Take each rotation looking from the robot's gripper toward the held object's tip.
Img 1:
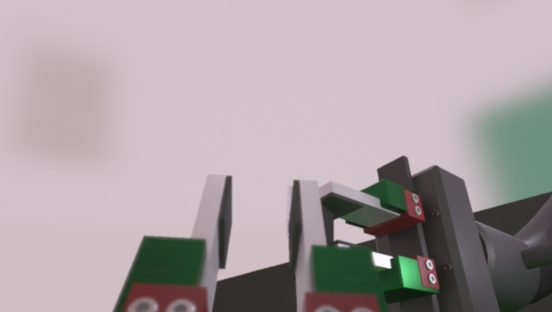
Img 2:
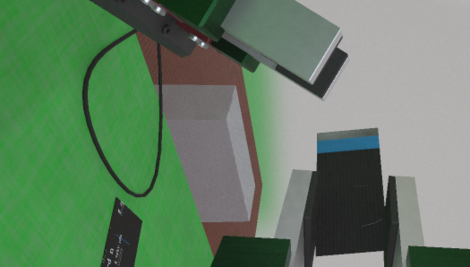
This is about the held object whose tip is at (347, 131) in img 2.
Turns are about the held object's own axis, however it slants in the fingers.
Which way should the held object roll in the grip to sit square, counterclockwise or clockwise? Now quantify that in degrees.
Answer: clockwise, 8 deg

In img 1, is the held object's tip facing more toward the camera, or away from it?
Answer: toward

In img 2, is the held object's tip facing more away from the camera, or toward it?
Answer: away

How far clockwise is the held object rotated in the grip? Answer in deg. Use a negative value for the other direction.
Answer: -8
